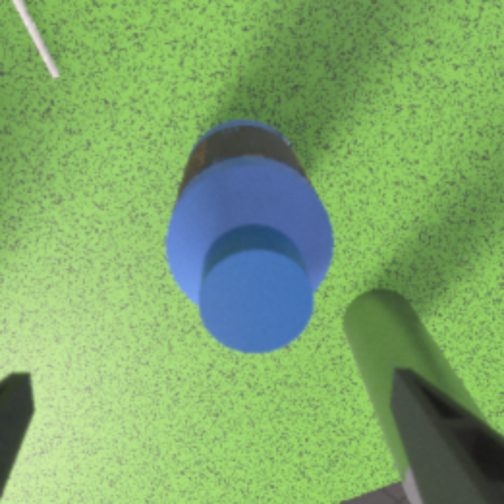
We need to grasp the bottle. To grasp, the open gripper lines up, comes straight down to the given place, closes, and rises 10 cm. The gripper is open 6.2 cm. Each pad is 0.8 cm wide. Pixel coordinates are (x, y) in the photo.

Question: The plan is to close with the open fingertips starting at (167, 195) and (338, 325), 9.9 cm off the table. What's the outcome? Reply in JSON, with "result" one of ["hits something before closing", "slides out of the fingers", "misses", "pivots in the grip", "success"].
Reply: {"result": "success"}
